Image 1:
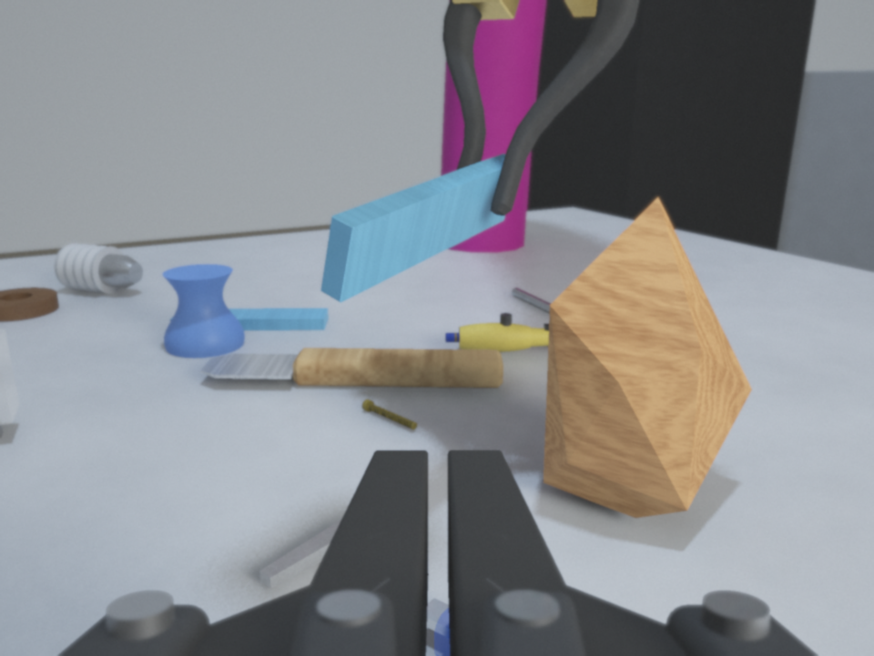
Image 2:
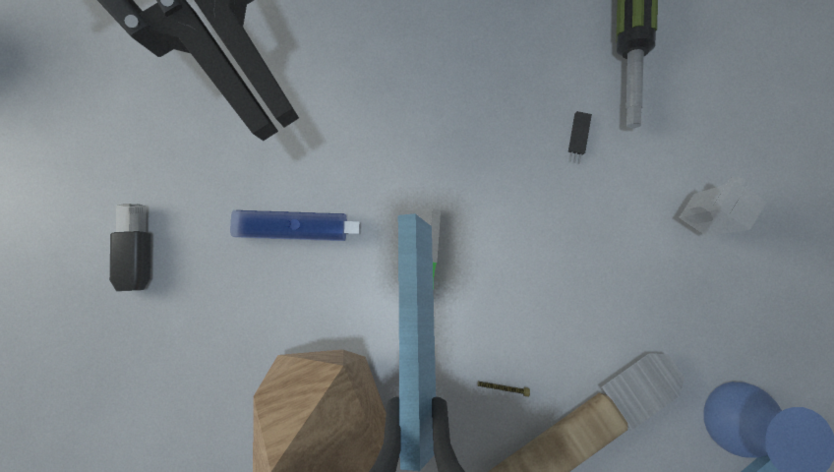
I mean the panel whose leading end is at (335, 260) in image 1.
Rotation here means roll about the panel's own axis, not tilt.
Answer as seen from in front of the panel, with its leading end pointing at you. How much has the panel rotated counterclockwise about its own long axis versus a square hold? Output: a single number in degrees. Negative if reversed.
-18

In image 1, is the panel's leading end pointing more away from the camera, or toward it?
Toward
